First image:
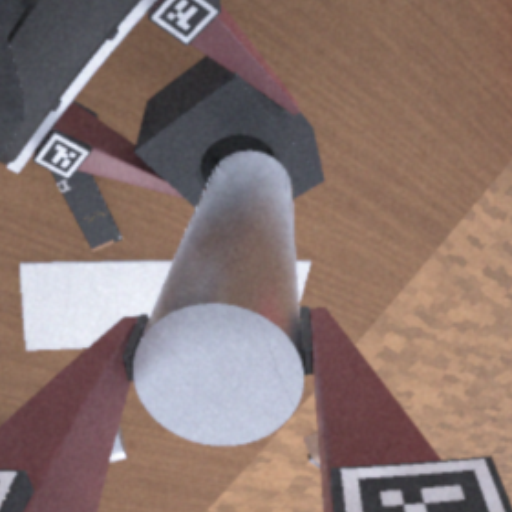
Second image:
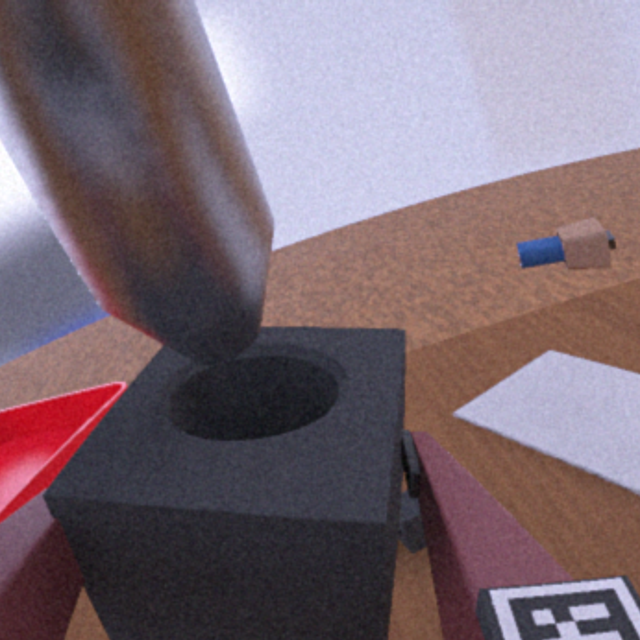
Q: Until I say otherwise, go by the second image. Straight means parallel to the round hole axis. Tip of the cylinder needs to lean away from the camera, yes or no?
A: No
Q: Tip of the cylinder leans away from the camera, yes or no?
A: Yes
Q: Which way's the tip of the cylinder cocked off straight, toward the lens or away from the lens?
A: Away
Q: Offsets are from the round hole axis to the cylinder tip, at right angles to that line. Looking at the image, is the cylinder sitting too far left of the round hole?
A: Yes
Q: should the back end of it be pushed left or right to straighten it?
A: right
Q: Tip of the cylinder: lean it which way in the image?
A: Left
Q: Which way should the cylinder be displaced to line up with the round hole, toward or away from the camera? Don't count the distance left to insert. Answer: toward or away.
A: toward
